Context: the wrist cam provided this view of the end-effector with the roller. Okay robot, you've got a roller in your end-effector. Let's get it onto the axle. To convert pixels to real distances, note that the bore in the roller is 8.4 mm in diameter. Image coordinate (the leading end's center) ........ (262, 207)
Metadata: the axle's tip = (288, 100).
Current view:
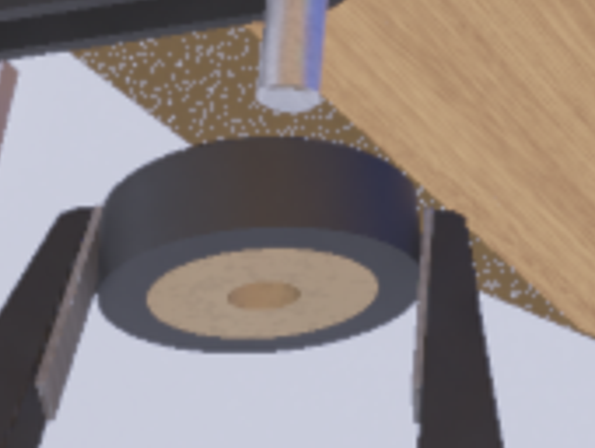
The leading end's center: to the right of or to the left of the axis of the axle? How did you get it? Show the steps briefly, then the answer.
Leading end at (262, 207), axle at (288, 100)
Gap along the axis ≈ 15.0 mm
Pushed straight on, it lands at (274, 92)
Its miss has a component of 14.7 px to the left
Scale that way ≈ 8.12 px/mm
Offset = 14.7 / 8.12 = 1.8 mm
=> Left

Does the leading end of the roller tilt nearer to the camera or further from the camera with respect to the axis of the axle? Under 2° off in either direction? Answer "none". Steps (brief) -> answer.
Leading end at (262, 207)
10 mm back along its center line: (264, 286)
If it were straight, that would be at (254, 288)
The difference has a component of 2.6 px nearer to the camera
At about 2.62 px/mm, that's 2.6 / 2.62 = 1.0 mm
Its tail end leans asin(1.0 / 10) = 6° that way, so its leading end points further from the camera
=> Further

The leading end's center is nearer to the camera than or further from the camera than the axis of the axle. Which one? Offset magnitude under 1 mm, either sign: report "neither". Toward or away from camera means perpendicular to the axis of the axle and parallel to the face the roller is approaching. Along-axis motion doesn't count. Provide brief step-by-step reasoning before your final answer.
Leading end at (262, 207), axle at (288, 100)
Gap along the axis ≈ 15.0 mm
Pushed straight on, it lands at (274, 92)
Its miss has a component of 7.0 px nearer to the camera
Scale that way ≈ 3.34 px/mm
Offset = 7.0 / 3.34 = 2.1 mm
=> Nearer

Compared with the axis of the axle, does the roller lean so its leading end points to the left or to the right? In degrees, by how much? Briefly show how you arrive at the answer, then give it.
Leading end at (262, 207)
10 mm back along its center line: (264, 286)
If it were straight, that would be at (254, 288)
The difference has a component of 9.1 px to the right
At about 8.8 px/mm, that's 9.1 / 8.8 = 1.0 mm
Its tail end leans asin(1.0 / 10) = 6° that way, so its leading end points to the left
=> Left, 6°

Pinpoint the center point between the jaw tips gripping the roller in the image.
(267, 223)

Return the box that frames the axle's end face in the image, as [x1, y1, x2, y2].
[260, 89, 315, 112]

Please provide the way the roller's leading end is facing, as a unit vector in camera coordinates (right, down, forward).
[-0.12, -0.83, 0.55]

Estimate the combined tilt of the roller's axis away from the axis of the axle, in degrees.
8°
